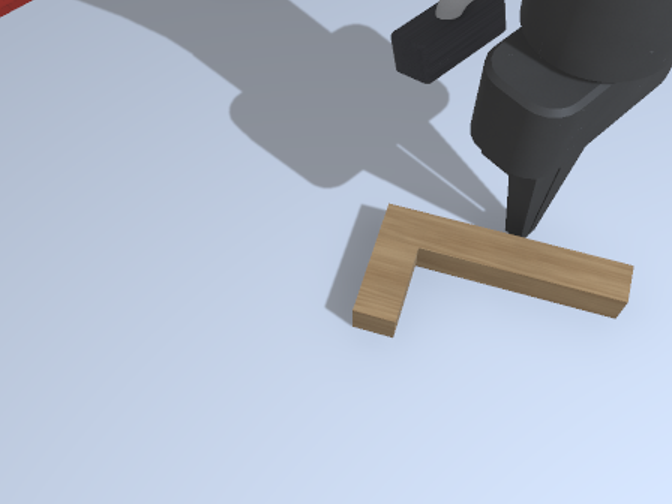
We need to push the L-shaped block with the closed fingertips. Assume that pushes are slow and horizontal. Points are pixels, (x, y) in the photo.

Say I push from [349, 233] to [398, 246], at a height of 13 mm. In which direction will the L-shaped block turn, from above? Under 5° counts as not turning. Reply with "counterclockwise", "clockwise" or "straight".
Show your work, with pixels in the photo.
In the photo, it goes mostly right.
The center of mass is at [471, 267].
The push's line passes through the center of mass.
Pushing right, through the center of mass, slides it with almost no turn.
Answer: straight
